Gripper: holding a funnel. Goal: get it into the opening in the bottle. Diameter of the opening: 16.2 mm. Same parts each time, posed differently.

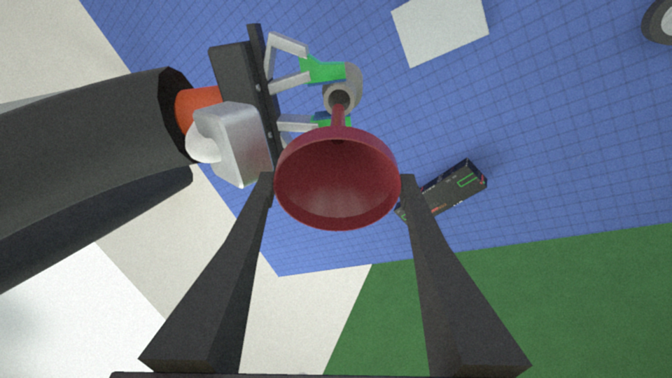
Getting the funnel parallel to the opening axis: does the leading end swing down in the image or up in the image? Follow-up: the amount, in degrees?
down, 13.2°
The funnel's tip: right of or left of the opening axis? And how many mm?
left, 0.4 mm
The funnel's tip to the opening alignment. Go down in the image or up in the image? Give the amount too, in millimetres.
up, 5.4 mm
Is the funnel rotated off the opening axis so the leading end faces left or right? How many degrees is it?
left, 4.1°

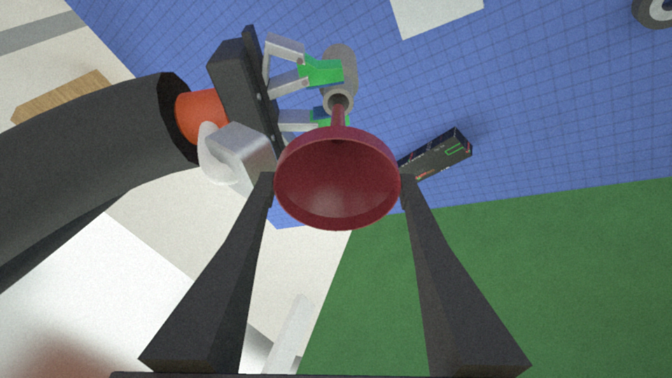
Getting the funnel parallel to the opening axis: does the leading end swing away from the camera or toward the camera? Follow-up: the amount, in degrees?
0.0°
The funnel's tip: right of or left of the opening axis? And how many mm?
0.0 mm
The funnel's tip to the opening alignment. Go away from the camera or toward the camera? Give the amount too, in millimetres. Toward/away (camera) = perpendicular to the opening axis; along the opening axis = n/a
0.0 mm
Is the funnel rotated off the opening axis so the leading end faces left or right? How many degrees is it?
0.0°

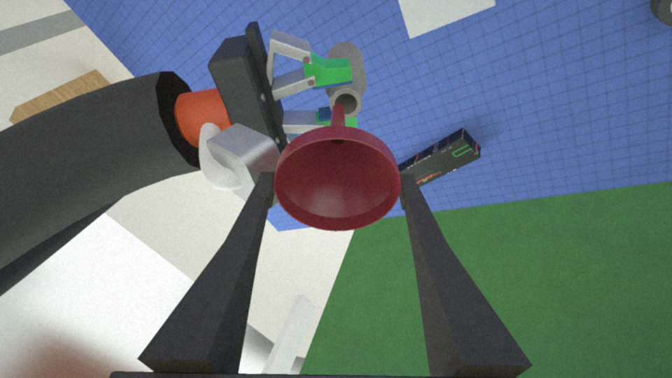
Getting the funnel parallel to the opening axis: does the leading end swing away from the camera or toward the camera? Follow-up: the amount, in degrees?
0.0°
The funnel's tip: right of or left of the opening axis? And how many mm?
left, 5.5 mm
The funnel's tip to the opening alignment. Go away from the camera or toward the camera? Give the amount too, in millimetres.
toward, 4.0 mm
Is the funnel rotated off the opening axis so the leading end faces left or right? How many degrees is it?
0.0°

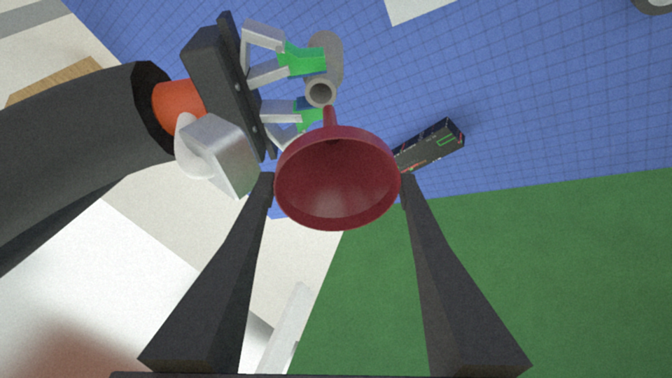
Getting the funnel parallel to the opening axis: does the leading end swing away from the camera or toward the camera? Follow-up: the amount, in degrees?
toward, 3.1°
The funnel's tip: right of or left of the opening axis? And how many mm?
right, 6.5 mm
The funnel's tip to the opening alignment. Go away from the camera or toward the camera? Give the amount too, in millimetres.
toward, 8.0 mm
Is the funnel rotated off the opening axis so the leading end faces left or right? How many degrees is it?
left, 4.6°
